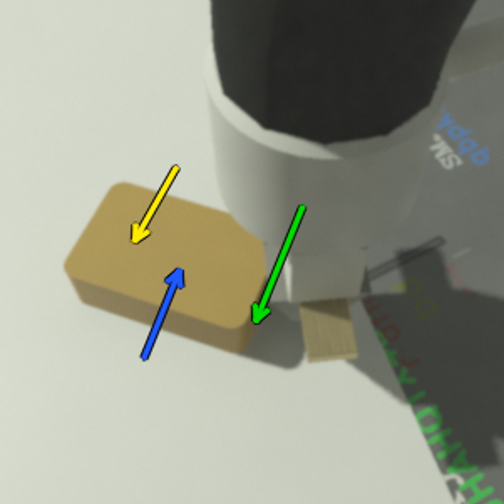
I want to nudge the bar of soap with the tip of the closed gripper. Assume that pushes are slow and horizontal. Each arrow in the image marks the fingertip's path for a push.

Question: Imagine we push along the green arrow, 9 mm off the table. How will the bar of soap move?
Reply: It slides, and turns clockwise by about 40° (seen from above).

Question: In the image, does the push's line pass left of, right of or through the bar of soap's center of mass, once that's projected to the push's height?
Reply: Right of it

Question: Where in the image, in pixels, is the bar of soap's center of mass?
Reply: [177, 265]
